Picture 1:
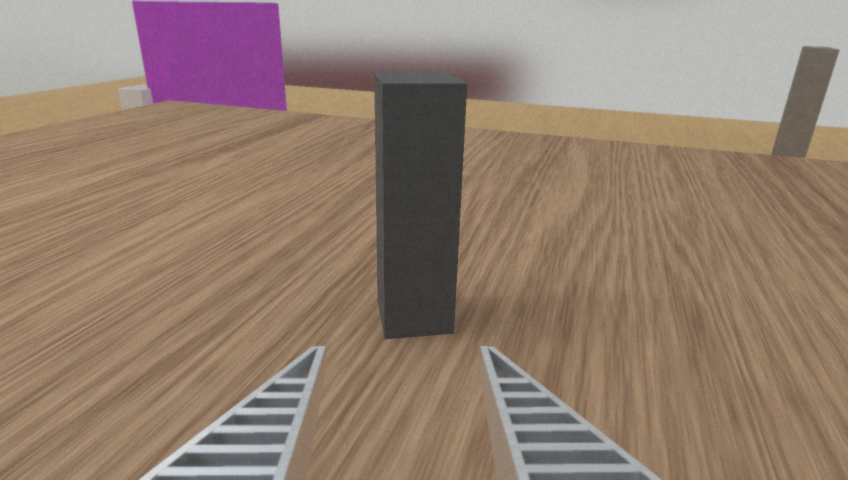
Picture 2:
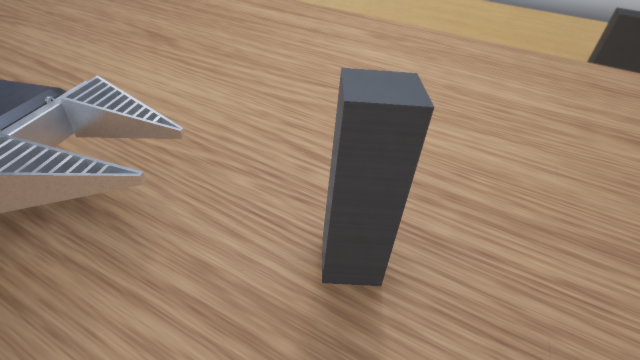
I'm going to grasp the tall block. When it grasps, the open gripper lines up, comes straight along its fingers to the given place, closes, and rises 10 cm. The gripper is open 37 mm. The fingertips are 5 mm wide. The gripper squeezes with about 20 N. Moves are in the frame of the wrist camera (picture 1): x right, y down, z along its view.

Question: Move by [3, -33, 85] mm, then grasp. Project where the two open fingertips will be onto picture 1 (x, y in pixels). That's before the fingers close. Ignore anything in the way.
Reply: [372, 227] and [465, 228]

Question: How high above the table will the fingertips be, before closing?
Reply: 48 mm

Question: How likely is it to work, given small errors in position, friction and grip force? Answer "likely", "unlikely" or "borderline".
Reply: likely
